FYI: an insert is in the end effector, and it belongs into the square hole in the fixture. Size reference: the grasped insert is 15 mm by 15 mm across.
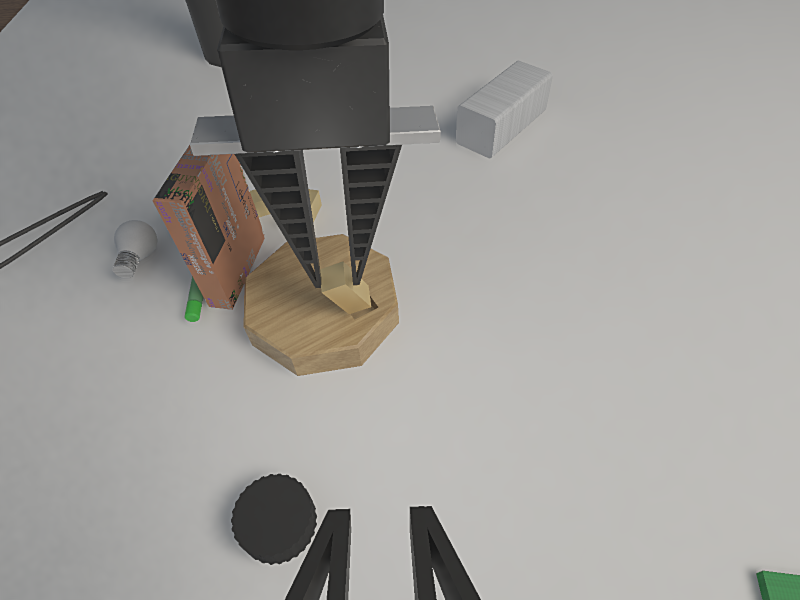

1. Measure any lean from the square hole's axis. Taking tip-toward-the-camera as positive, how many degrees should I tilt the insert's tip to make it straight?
9 degrees
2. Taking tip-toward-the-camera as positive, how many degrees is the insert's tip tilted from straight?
-9 degrees
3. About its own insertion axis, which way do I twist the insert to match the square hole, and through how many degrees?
Counterclockwise, through 26 degrees.
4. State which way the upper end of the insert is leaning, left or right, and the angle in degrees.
Left, 22 degrees
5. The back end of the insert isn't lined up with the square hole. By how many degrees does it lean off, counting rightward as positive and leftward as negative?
-22°
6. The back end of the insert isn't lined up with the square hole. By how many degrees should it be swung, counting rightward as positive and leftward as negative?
+22°
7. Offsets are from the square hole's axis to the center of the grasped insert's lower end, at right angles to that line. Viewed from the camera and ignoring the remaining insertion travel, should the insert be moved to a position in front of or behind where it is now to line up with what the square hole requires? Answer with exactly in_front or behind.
behind
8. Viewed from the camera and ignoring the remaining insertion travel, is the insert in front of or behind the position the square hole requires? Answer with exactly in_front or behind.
in_front
